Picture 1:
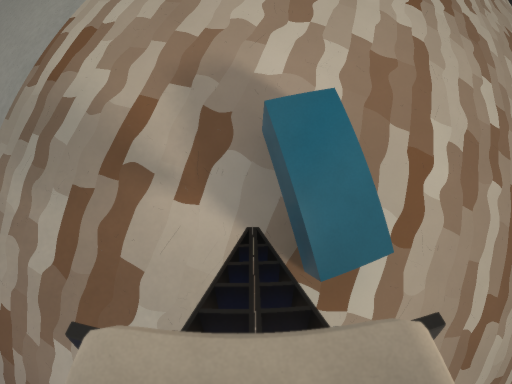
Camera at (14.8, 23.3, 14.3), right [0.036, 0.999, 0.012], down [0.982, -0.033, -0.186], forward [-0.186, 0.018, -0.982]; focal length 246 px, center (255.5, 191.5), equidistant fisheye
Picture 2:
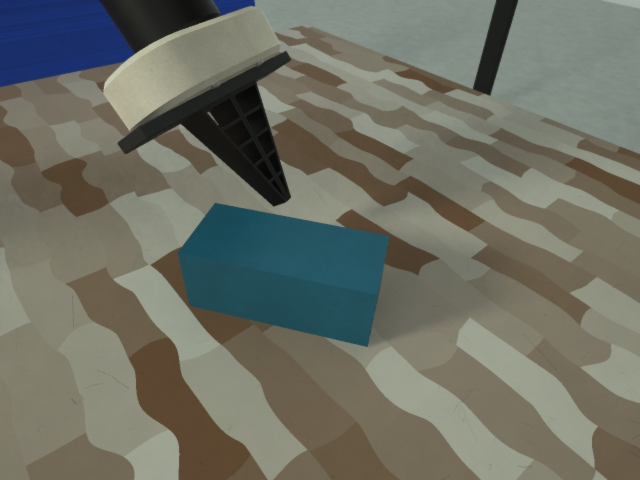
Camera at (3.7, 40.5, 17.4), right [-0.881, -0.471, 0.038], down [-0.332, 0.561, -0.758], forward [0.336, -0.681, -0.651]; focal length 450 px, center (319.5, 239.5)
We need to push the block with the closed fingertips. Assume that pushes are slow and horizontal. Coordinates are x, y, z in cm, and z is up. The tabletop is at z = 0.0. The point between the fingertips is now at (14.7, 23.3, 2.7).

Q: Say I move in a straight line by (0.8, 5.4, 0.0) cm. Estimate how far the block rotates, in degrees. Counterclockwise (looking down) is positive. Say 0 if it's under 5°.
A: 32
